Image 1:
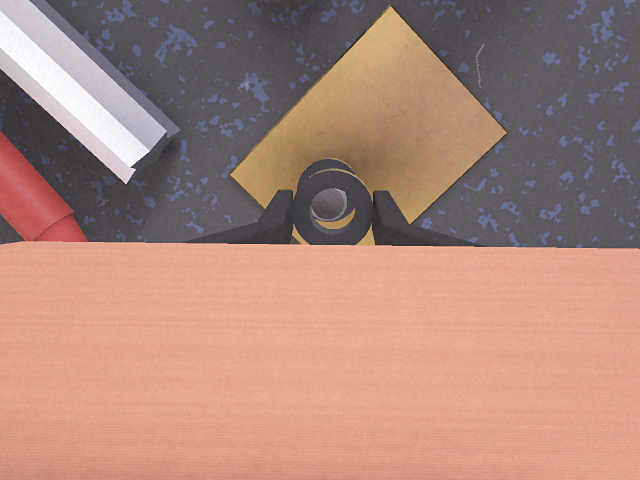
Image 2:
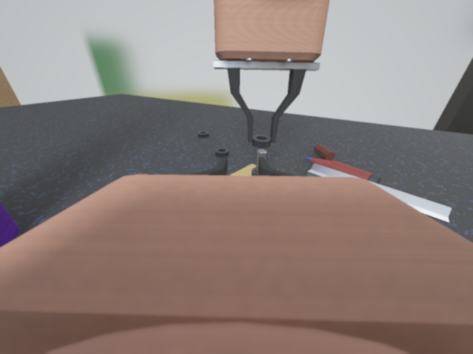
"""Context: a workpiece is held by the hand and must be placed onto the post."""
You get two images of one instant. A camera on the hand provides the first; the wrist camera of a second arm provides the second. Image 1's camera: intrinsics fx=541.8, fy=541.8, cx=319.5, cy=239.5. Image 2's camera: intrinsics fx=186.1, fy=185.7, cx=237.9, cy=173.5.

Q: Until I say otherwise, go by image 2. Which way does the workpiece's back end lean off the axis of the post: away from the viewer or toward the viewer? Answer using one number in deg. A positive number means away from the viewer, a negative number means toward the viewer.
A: -1
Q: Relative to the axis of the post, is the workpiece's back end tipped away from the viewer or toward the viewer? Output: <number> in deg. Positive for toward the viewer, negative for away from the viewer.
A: 1
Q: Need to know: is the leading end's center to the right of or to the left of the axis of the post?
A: Left
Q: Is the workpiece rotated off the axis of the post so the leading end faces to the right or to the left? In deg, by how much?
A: 2 degrees left
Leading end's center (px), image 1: [333, 207]
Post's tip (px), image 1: [327, 203]
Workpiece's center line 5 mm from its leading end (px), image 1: [332, 210]
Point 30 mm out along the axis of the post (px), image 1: [326, 223]
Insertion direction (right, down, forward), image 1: [0.03, -0.22, 0.98]
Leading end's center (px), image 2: [260, 144]
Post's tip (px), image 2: [261, 150]
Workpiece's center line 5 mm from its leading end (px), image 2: [261, 140]
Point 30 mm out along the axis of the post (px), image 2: [264, 123]
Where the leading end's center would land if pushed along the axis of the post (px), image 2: [260, 150]
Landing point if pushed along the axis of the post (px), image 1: [333, 203]
